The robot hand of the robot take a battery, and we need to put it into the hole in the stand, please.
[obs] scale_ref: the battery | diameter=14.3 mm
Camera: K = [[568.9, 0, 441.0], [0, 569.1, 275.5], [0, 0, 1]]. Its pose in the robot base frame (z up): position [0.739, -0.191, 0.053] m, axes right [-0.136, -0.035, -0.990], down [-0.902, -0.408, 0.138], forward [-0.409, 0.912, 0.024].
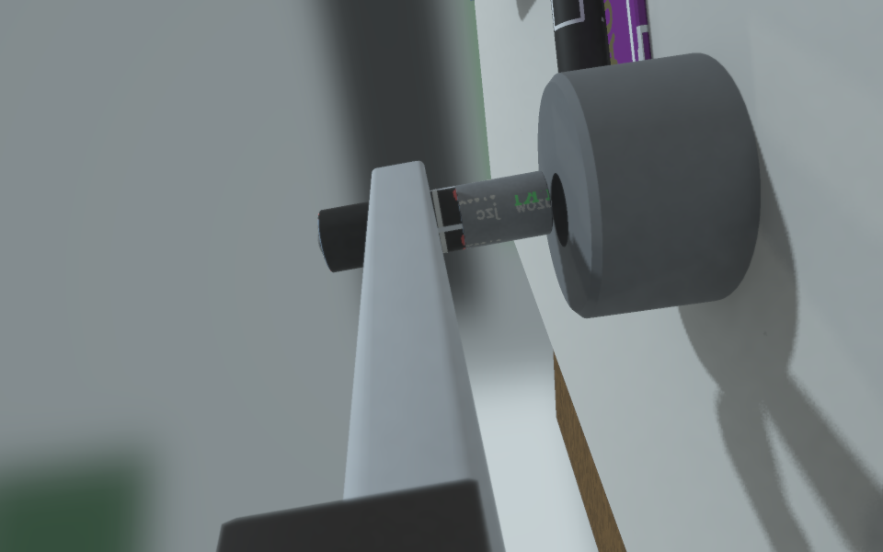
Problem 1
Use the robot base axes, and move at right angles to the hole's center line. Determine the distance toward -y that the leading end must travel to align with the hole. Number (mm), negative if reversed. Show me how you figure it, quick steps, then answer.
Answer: Move toward the bottom of the picture ≈ 2.2 mm, along [-0.95, -0.32, 0.00]
Move away from the viewer ≈ -2.9 mm, along [-0.32, 0.95, 0.00]
y: 2.2 × -0.32 + -2.9 × 0.95 = -3.5 mm
Answer: 3.5
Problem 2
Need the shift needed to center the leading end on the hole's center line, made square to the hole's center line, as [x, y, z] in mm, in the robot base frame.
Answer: [-1.1, -3.5, 0.0]
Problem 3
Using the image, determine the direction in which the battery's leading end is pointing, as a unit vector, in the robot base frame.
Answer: [0.03, 0.02, -1.00]
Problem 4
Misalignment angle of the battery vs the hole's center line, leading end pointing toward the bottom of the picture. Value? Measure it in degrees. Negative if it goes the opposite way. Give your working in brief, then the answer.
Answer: Leading end at x=545, y=202
50 mm back along its center line: x=326, y=241
If it were straight, that would be at x=325, y=233
The difference has a component of 8.1 px toward the bottom of the picture
At about 4.47 px/mm, that's 8.1 / 4.47 = 1.8 mm
Its tail end leans asin(1.8 / 50) = 2° that way, so its leading end points toward the top of the picture
Answer: -2
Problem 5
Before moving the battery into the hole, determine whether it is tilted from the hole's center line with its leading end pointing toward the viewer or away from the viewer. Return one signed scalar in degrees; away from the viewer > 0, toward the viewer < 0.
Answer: 0
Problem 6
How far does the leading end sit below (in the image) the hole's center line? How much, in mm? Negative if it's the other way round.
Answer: -2.2
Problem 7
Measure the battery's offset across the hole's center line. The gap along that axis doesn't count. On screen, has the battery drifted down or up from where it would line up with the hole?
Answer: Up
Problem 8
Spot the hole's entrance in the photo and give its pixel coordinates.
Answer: x=559, y=210
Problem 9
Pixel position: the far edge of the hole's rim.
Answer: x=552, y=210
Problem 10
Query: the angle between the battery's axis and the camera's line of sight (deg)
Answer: 80
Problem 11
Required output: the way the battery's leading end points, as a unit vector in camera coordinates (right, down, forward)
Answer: [0.98, -0.17, -0.02]
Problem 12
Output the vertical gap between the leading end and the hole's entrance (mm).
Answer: 2.2
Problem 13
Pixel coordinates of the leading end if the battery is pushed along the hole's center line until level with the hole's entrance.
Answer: x=555, y=200
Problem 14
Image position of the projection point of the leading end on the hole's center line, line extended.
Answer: x=549, y=211
